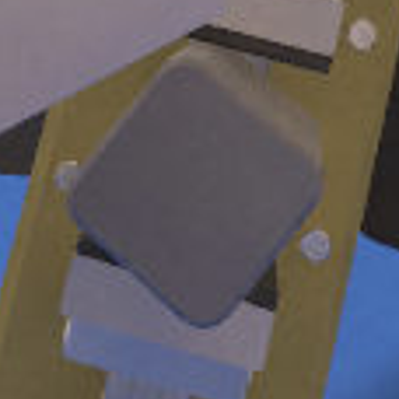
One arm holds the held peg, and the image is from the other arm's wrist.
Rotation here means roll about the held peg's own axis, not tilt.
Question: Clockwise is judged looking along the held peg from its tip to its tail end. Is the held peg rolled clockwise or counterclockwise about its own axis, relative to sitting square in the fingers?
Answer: Clockwise
